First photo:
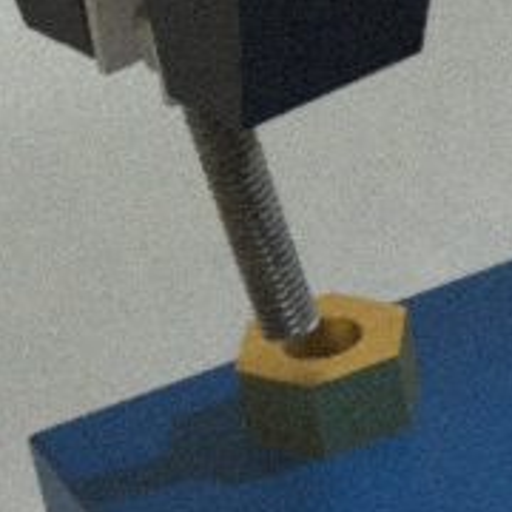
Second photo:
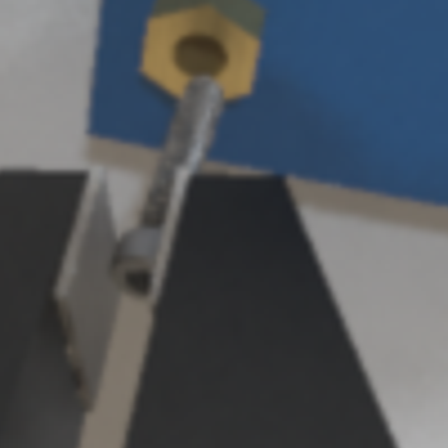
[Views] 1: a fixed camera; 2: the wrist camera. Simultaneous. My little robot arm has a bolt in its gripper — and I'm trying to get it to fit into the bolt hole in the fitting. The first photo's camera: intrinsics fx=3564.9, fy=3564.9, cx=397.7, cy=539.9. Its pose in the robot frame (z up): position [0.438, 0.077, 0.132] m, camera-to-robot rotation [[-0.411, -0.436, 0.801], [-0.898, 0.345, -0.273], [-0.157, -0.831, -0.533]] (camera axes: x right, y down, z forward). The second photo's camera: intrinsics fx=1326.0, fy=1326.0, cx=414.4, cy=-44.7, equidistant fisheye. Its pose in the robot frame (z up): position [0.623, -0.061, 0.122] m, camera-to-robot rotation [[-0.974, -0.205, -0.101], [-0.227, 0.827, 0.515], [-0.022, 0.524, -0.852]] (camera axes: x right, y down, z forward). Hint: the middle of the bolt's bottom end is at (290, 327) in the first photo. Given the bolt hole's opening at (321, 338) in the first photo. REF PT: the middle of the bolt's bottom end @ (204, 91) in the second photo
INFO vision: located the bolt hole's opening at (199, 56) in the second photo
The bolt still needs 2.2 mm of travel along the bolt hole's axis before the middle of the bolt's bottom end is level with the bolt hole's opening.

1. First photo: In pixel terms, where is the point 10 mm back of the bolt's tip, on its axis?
(243, 191)

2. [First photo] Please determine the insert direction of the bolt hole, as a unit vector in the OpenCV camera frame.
[0.16, 0.83, 0.53]

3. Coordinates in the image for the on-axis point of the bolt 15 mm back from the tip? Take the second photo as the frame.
(167, 208)

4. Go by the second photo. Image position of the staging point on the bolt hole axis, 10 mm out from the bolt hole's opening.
(182, 123)

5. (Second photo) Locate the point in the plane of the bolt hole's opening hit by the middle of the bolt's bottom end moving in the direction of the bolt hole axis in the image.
(208, 77)

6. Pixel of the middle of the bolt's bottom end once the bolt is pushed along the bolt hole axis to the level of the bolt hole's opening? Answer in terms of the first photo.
(296, 356)

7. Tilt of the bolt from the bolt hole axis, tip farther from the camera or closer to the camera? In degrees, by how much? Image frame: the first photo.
1° closer

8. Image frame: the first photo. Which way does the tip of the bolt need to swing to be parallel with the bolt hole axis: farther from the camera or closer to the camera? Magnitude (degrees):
1° farther

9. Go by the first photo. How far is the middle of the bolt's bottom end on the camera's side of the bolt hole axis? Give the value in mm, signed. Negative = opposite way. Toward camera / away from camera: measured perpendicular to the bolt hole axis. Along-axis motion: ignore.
1.8

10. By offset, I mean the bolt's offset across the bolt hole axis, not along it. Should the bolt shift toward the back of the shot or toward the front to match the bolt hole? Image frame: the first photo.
Toward the back

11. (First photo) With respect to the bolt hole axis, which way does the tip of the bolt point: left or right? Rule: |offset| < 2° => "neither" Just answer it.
right

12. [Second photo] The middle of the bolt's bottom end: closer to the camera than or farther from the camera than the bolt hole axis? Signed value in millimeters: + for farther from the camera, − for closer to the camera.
2.2

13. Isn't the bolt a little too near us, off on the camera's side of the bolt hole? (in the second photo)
No

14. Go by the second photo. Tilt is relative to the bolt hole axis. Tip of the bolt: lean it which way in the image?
Left

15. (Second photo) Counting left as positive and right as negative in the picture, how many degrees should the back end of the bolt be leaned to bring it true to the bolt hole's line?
-3°
